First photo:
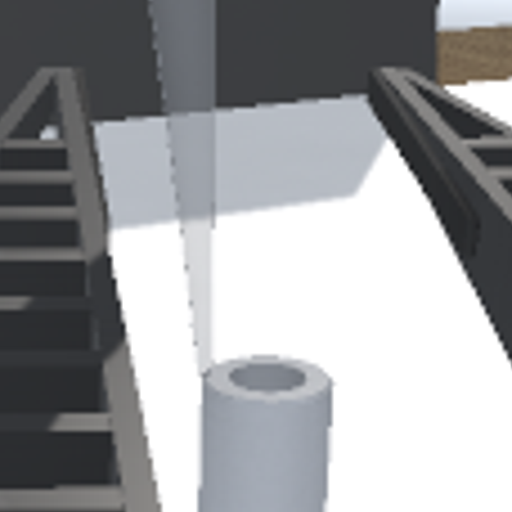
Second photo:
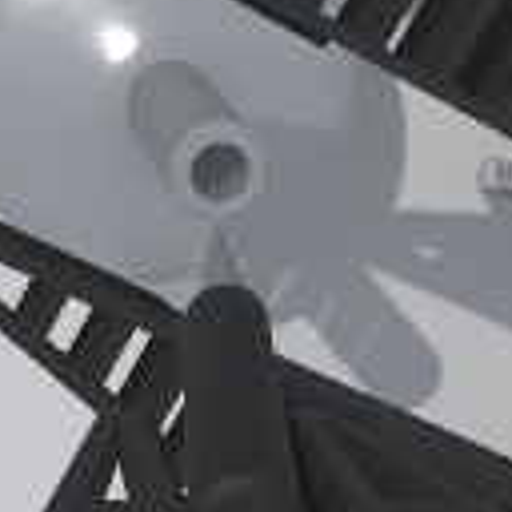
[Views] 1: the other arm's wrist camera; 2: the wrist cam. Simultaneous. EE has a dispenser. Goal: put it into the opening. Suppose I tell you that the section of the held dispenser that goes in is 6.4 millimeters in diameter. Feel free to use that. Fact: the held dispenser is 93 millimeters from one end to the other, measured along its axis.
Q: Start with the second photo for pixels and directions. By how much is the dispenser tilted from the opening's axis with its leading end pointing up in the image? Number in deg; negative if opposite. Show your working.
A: Leading end at (216, 232)
50 mm back along its center line: (228, 359)
If it were straight, that would be at (310, 374)
The difference has a component of 13.8 px up in the image
At about 10.06 px/mm, that's 13.8 / 10.06 = 1.4 mm
Its tail end leans asin(1.4 / 50) = 2° that way, so its leading end points down in the image
Final answer: -2

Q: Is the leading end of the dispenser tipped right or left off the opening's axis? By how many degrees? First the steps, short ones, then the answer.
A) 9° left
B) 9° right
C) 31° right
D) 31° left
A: Leading end at (216, 232)
50 mm back along its center line: (228, 359)
If it were straight, that would be at (310, 374)
The difference has a component of 81.8 px left
At about 10.49 px/mm, that's 81.8 / 10.49 = 7.8 mm
Its tail end leans asin(7.8 / 50) = 9° that way, so its leading end points right
Final answer: B

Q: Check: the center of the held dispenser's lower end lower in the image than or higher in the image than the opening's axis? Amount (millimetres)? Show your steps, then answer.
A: Leading end at (216, 232), opening at (219, 171)
Gap along the axis ≈ 1.8 mm
Pushed straight in, it lands at (213, 228)
Its miss has a component of 56.7 px down in the image
Scale that way ≈ 8.25 px/mm
Offset = 56.7 / 8.25 = 6.9 mm
Final answer: Lower, 6.9 mm
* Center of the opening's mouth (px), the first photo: (267, 377)
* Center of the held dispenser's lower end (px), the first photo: (204, 373)
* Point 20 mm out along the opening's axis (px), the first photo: (273, 162)
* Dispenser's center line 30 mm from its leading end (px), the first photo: (184, 30)
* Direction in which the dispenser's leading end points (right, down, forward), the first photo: [0.07, 1.00, 0.04]
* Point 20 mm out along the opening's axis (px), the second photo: (253, 215)
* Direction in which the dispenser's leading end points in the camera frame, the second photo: [0.13, -0.34, 0.93]
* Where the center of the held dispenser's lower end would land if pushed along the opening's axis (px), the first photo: (204, 392)

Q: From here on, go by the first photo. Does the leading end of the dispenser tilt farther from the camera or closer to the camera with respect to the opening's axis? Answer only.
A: Closer

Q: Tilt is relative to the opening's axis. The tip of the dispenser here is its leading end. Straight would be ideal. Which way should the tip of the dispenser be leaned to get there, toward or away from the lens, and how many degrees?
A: Away from the lens, 8°

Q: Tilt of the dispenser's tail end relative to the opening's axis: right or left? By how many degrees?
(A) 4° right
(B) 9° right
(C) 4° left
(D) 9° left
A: C

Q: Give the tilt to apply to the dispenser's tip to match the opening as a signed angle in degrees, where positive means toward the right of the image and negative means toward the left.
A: -4°
